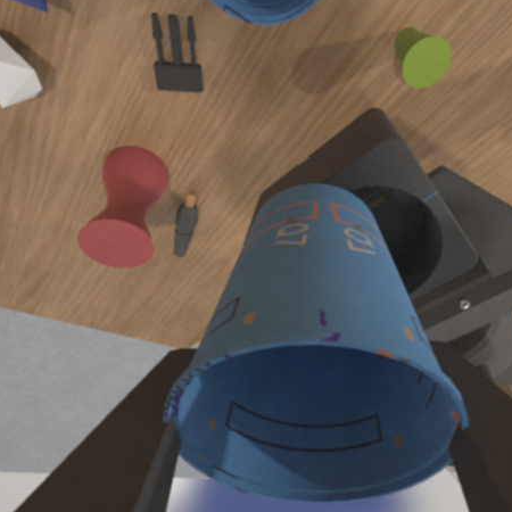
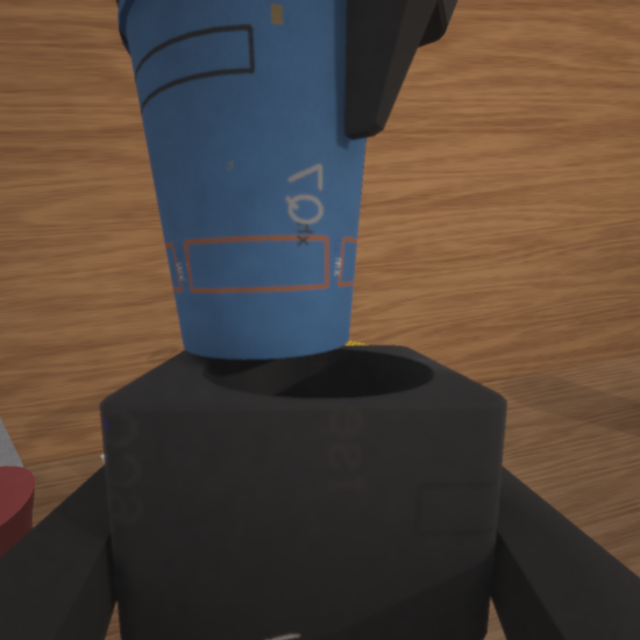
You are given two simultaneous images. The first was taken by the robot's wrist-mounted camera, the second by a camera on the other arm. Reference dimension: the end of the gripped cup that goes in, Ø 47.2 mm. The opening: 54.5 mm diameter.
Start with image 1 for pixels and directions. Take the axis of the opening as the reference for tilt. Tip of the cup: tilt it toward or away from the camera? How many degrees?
Away, 3°
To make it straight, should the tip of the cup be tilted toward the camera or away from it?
The tip should be tilted 3° away from the camera.
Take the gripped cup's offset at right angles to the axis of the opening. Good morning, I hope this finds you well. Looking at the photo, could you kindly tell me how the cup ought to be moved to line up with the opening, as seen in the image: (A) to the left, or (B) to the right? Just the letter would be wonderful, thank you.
B
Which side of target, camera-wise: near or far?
Near.
